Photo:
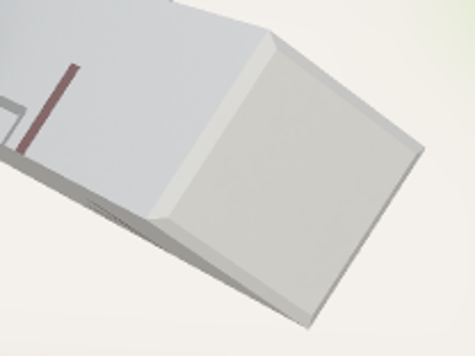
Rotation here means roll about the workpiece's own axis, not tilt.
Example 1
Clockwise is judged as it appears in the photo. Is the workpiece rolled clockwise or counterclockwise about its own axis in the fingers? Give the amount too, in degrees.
30° clockwise

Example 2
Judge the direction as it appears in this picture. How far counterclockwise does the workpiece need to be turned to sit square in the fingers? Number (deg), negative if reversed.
30

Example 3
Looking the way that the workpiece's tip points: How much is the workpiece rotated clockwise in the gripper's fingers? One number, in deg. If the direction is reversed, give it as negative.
-30
